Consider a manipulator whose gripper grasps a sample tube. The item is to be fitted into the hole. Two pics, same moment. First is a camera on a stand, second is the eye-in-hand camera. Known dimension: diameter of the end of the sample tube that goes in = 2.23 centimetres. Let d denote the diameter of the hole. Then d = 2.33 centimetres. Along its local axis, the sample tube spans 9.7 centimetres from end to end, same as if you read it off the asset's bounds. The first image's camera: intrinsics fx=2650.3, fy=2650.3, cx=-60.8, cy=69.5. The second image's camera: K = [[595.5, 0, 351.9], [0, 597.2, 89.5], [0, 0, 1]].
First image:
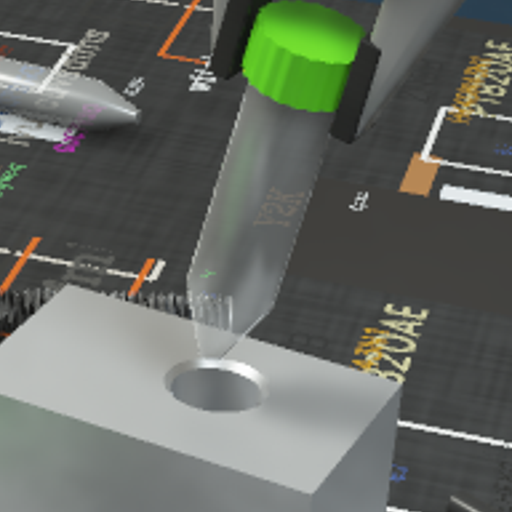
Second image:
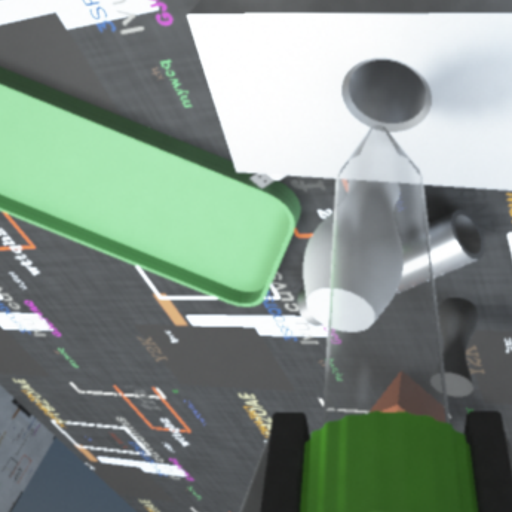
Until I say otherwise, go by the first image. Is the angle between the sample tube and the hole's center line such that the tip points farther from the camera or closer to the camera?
farther
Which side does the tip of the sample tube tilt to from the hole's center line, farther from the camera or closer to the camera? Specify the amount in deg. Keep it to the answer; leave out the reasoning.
farther, 6 deg
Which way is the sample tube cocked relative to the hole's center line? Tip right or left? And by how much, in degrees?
left, 10 deg
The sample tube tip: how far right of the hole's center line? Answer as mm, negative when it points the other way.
-2.4
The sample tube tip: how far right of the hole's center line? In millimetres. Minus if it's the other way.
-2.4
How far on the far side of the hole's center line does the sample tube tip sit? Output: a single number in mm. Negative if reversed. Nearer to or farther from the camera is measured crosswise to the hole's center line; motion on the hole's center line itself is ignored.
-4.2
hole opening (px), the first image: (216, 384)
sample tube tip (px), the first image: (209, 354)
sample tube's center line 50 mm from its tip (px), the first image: (262, 193)
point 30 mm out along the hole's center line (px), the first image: (226, 281)
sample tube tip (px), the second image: (377, 132)
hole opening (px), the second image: (385, 96)
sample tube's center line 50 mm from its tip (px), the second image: (382, 284)
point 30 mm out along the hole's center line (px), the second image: (364, 166)
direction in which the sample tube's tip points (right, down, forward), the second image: [0.02, -0.59, 0.80]
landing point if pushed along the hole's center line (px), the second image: (384, 109)
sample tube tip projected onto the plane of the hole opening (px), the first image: (206, 392)
